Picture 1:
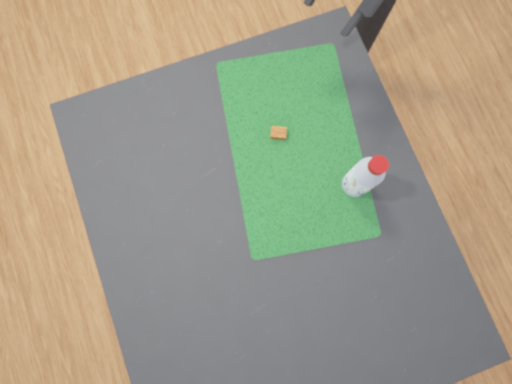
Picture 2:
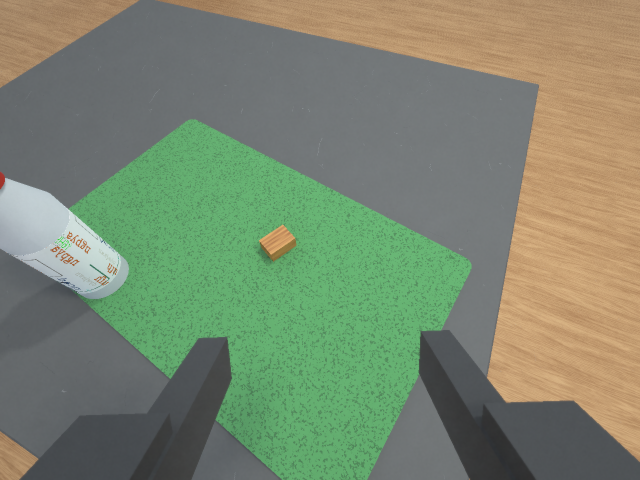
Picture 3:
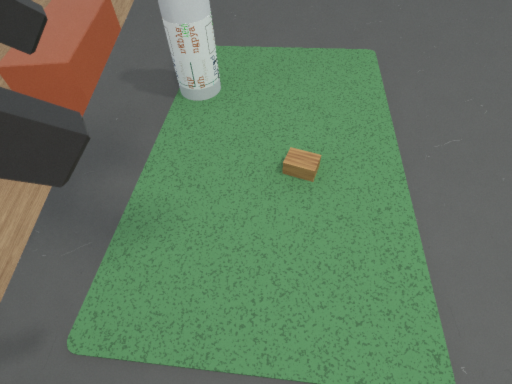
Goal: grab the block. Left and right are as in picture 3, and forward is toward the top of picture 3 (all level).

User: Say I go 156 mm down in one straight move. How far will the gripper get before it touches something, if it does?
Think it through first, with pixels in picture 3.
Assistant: Path of the gripper's tip: (54, 79) to (170, 274)
Height above the table: 169 mm to 13 mm
Nothing is in the way.
Answer: All the way
